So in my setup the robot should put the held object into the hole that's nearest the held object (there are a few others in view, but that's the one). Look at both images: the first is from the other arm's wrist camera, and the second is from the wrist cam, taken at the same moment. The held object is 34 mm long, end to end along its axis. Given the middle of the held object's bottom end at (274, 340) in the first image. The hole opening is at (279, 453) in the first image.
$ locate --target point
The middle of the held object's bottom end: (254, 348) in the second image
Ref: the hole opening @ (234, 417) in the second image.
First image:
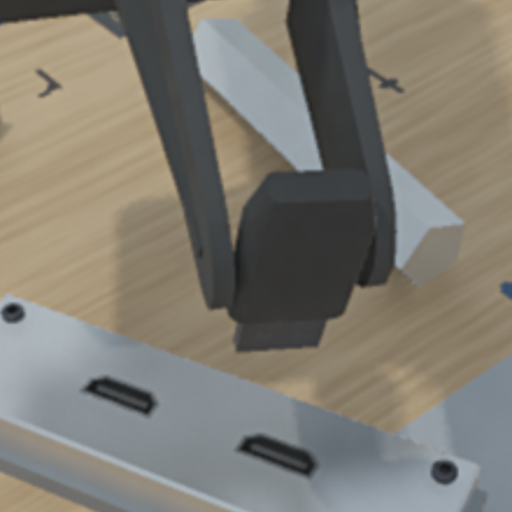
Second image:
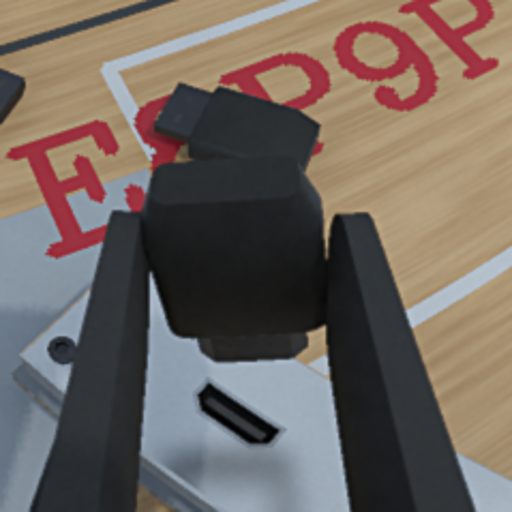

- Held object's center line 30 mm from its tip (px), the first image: (312, 208)
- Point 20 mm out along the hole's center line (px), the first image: (282, 381)
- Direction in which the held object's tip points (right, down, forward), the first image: [-0.14, 0.50, 0.86]
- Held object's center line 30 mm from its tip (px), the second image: (229, 207)
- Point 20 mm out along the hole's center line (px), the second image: (237, 377)
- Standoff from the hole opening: 30.9 mm
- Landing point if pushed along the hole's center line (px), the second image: (246, 415)
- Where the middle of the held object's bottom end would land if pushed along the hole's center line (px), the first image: (269, 456)
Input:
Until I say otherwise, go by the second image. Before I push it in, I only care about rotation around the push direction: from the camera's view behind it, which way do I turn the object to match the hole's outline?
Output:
Clockwise
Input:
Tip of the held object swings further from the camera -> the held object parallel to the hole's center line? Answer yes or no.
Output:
Yes
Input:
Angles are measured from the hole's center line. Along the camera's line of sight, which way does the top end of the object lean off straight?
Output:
Away from the camera
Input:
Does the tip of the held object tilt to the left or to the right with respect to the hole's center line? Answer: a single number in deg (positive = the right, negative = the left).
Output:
8
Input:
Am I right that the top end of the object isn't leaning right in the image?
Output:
Yes
